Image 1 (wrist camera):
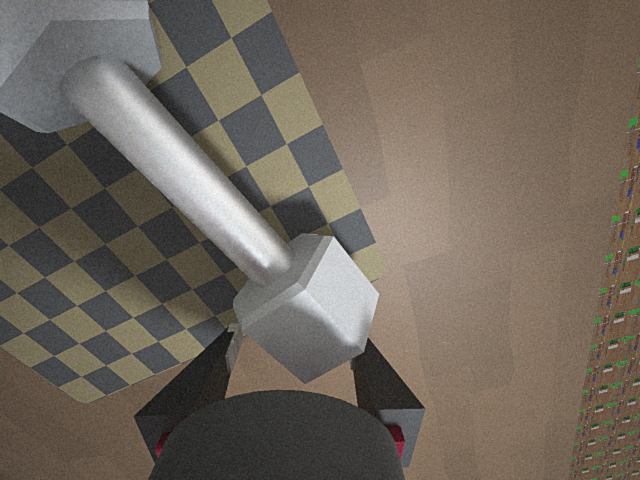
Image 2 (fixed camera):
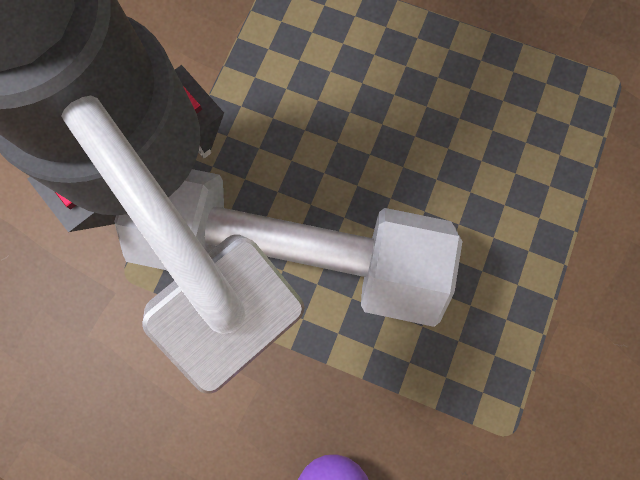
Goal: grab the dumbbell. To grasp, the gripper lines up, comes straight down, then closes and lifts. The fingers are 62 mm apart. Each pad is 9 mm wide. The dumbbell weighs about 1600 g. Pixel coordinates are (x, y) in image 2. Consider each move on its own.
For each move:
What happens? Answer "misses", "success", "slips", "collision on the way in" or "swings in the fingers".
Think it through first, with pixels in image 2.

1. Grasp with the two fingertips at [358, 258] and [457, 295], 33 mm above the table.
Way in: a finger hits the dumbbell at [351, 250].
Answer: collision on the way in

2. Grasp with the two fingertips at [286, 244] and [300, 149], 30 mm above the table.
Way in: a finger hits the dumbbell at [294, 243].
Answer: collision on the way in
